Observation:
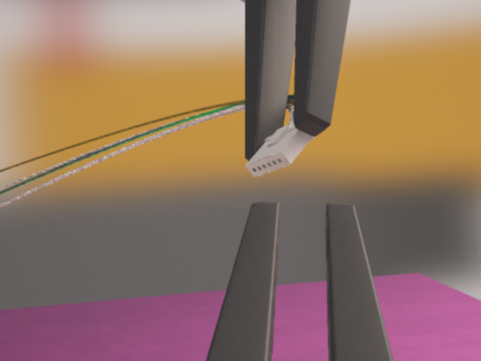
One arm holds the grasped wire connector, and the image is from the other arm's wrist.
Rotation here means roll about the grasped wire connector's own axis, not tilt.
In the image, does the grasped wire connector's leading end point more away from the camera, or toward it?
Toward
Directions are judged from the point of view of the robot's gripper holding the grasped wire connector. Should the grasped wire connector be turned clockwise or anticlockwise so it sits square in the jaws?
Clockwise
